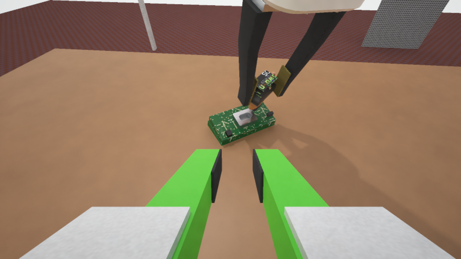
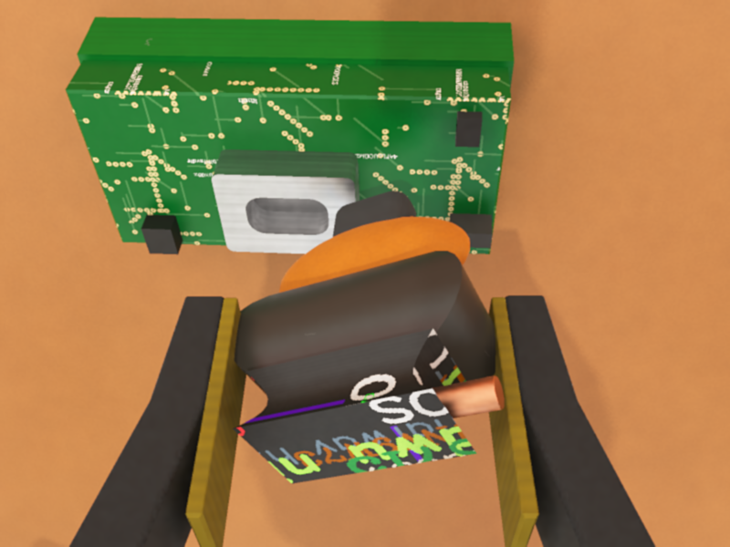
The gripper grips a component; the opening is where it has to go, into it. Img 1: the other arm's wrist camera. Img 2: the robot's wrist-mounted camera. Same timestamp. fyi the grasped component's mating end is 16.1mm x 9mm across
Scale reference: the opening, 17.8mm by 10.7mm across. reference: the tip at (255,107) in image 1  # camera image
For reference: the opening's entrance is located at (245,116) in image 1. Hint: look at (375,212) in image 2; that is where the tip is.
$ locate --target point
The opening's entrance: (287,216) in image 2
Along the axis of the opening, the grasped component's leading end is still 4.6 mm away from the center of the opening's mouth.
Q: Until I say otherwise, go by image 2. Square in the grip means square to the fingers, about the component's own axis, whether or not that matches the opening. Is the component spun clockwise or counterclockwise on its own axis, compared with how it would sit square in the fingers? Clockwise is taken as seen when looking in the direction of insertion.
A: Counterclockwise
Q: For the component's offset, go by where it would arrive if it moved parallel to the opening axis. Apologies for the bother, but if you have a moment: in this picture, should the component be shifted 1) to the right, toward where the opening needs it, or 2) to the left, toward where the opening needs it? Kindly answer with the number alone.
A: 2
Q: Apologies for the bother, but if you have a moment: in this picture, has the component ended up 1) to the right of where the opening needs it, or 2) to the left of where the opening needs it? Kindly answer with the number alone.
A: 1
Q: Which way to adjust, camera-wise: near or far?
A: Far.
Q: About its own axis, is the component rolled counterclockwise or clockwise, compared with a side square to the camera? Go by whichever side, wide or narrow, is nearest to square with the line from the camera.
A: Counterclockwise
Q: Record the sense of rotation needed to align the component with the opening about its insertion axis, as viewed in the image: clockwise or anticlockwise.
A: clockwise
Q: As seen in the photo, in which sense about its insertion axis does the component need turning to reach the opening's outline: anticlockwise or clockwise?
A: clockwise
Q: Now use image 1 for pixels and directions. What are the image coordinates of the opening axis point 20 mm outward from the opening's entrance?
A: (247,107)
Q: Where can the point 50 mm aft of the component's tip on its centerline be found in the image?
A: (264,81)
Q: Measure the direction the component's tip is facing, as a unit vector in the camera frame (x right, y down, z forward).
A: [-0.14, 0.52, 0.84]
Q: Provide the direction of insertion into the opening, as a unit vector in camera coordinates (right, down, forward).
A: [-0.14, 0.52, 0.84]
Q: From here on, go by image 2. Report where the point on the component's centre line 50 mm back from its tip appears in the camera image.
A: (356,427)
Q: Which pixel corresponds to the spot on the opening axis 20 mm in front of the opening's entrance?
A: (273,286)
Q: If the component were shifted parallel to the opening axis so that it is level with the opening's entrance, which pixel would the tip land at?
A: (377,197)
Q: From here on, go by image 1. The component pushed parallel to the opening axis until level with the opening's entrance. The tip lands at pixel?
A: (254,109)
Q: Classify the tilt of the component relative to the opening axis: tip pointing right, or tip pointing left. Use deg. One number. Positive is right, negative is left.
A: 0.0
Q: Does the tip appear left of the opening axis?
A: No
